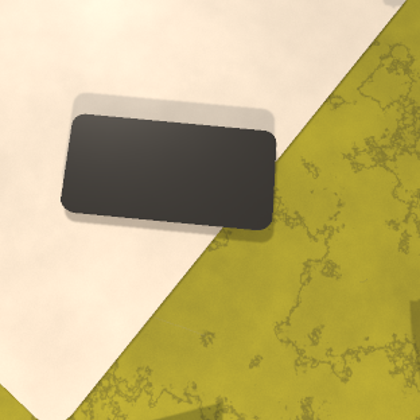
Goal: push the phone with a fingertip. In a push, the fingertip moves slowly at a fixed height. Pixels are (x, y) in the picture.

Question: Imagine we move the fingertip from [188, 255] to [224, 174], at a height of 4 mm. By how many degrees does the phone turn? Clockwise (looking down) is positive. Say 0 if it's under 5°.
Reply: -31
